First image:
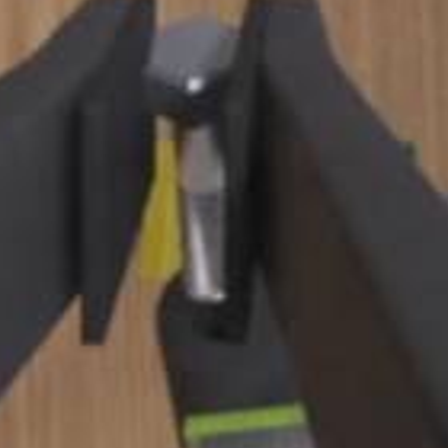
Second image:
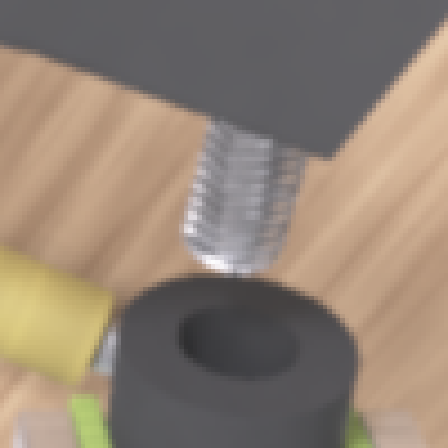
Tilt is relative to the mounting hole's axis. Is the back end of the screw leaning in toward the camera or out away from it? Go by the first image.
away
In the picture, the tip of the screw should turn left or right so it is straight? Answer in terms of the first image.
right
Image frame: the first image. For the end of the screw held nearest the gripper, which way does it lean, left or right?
right
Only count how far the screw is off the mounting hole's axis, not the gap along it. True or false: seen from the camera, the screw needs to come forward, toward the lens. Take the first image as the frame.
False
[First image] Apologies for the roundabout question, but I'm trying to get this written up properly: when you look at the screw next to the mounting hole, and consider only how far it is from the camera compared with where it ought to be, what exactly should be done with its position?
Move it farther from the camera
